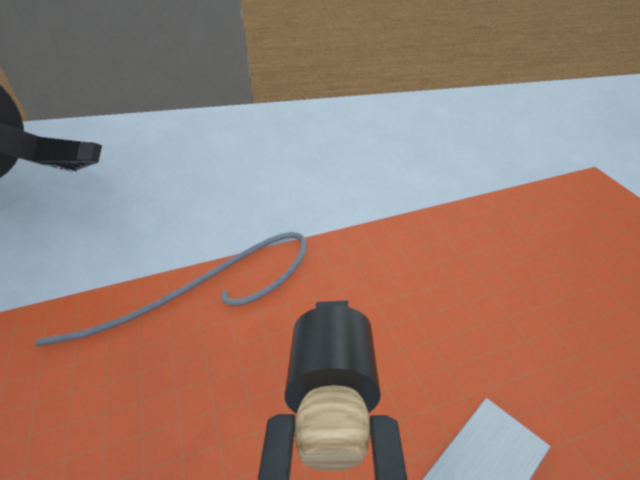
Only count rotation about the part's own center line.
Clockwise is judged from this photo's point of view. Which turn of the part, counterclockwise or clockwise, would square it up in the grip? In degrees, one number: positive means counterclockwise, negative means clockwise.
-4
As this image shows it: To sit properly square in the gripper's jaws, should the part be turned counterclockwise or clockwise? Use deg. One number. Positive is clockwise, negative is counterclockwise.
4
